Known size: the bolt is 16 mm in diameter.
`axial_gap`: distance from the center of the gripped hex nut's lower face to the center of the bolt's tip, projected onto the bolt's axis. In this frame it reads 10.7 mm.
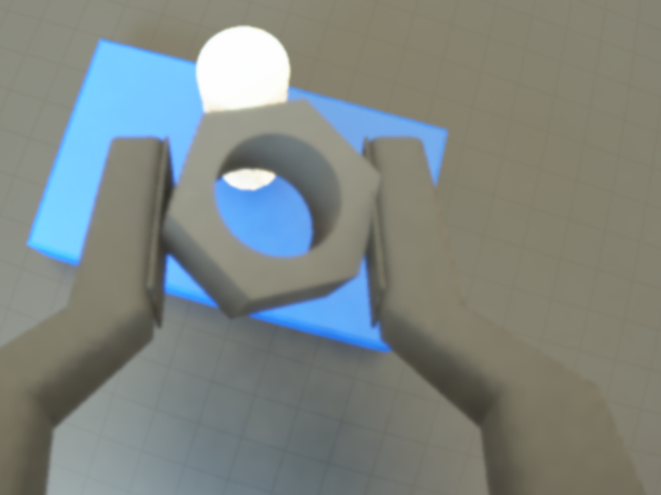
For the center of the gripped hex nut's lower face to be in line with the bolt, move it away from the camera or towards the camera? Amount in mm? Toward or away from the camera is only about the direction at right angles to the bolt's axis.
29.2 mm away
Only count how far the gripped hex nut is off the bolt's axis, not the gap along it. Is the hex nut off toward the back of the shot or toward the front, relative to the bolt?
Toward the front
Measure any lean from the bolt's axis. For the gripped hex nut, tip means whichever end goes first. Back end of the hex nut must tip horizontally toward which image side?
Left
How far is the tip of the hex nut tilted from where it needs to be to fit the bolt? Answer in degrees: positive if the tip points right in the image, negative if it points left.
-15°
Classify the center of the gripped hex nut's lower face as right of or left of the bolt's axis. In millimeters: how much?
0.3 mm right
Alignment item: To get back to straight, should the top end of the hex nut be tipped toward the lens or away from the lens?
The top end should be tipped 6° toward the lens.
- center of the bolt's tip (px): [242, 67]
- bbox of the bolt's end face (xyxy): [200, 29, 285, 107]
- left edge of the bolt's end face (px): [200, 70]
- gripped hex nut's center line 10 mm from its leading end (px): [273, 202]
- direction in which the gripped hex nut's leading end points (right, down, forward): [-0.28, 0.37, 0.89]
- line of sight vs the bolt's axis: 23°
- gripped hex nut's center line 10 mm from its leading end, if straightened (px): [254, 210]
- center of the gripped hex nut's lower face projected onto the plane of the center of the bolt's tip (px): [256, 237]
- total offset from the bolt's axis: 29.2 mm
